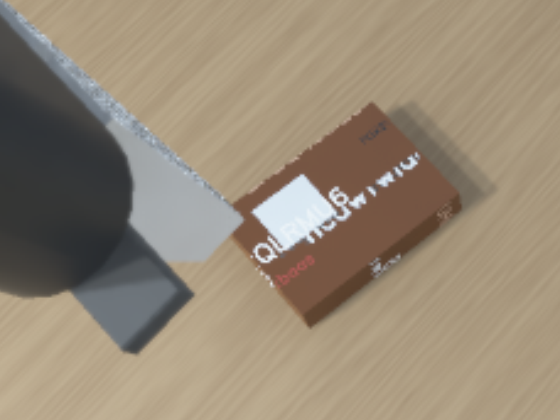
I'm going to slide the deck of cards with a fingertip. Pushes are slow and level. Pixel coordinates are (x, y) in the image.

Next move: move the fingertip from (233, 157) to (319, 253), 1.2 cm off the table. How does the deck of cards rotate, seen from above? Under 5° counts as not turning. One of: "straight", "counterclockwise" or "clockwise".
counterclockwise
